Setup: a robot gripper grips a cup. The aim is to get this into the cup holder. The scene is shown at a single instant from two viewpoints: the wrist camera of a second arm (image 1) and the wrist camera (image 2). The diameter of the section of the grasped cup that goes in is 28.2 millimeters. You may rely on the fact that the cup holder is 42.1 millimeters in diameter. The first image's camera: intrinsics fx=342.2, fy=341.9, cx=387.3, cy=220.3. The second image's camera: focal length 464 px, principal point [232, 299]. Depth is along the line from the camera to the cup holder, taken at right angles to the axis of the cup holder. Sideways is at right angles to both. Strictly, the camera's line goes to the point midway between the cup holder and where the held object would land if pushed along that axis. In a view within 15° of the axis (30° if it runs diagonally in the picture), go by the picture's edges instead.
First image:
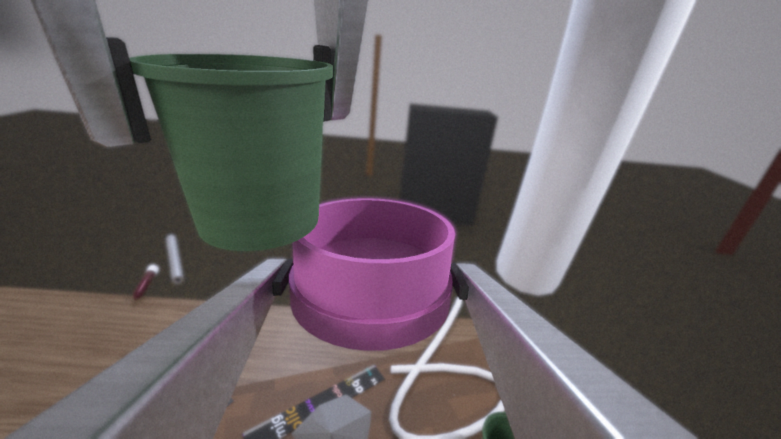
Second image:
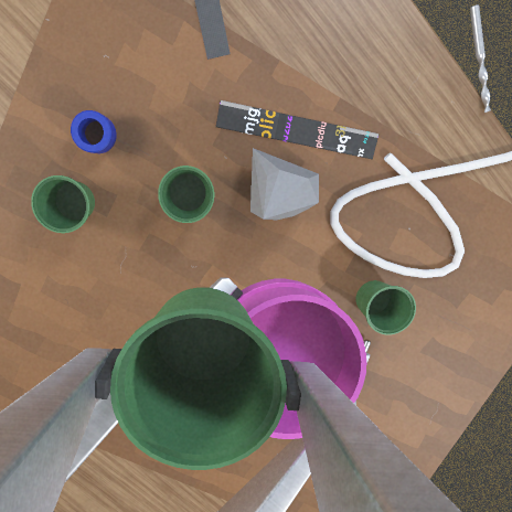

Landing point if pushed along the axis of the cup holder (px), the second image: [202, 332]
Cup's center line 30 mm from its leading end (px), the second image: [200, 381]
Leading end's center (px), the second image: [203, 335]
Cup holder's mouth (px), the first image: [374, 223]
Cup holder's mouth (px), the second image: [294, 368]

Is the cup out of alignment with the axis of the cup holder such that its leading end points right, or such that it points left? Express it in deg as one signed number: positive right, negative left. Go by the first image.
1
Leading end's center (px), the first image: [260, 219]

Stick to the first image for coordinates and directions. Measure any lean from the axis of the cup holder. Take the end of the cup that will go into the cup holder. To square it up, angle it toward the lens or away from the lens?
Toward the lens

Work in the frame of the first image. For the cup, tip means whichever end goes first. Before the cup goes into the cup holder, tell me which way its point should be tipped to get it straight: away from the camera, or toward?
Toward

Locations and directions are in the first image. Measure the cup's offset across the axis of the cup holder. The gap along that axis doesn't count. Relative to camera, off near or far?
Near
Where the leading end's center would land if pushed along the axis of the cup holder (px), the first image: [262, 235]
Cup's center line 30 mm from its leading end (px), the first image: [243, 92]
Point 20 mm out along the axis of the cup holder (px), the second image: [313, 393]
